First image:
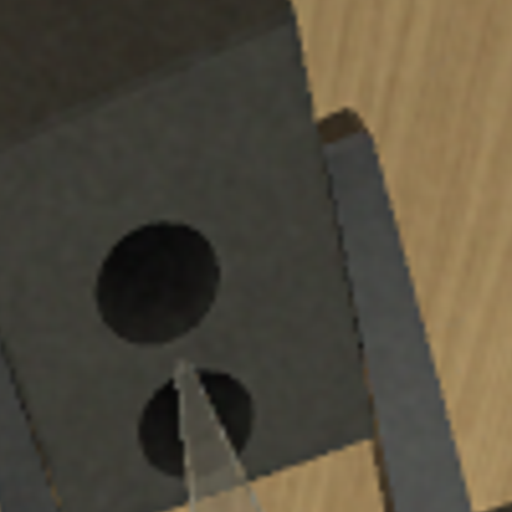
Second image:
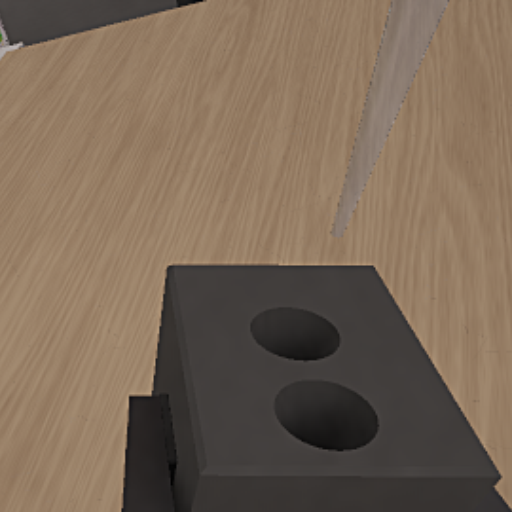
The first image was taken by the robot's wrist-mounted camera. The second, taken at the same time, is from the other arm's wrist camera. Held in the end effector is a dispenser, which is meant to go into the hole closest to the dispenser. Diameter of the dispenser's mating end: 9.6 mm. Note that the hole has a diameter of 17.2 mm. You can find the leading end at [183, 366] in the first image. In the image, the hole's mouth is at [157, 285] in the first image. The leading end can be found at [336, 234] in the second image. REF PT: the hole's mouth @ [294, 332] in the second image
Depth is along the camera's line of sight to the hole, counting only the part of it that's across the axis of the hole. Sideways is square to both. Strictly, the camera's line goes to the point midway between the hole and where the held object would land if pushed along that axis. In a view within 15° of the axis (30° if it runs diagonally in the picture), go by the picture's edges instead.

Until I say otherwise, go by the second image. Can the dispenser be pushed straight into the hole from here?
Yes. It's lined up and straight, so push it straight in.
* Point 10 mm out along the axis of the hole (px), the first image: [165, 315]
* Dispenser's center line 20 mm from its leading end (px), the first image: [203, 439]
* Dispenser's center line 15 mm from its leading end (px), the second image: [371, 135]
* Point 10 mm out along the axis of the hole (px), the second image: [310, 287]
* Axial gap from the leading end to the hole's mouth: 21.3 mm
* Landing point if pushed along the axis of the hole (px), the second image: [299, 339]
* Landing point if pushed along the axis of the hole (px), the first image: [164, 298]
